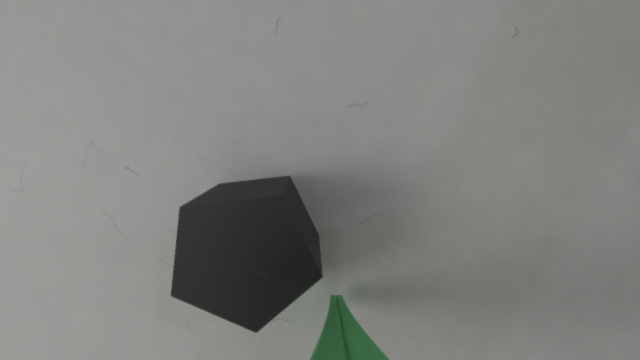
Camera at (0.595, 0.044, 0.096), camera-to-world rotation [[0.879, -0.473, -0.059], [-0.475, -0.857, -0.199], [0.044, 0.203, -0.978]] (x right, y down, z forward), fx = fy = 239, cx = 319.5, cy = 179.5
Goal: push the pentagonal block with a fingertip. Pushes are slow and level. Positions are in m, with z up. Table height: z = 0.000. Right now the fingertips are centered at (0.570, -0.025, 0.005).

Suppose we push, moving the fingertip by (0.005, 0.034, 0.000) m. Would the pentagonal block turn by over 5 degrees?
Yes

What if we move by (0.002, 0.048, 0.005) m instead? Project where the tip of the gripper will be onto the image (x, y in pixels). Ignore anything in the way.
(283, 213)
